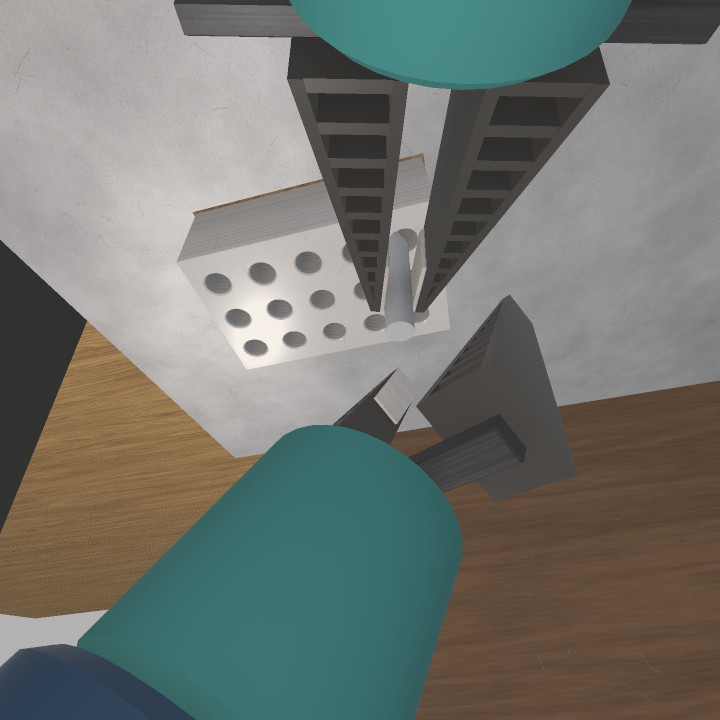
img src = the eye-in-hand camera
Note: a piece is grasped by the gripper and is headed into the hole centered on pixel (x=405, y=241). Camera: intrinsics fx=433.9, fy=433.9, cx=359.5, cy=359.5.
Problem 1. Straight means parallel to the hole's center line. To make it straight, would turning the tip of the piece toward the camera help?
No
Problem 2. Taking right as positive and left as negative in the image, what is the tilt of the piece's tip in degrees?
5°
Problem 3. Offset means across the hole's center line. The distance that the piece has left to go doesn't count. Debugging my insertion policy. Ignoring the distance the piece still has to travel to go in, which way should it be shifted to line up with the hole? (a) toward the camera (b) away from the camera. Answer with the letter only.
b
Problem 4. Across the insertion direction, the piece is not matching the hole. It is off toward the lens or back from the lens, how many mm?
Toward the lens, 9.7 mm.
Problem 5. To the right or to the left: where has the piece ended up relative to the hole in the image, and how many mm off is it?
To the left, 3.6 mm
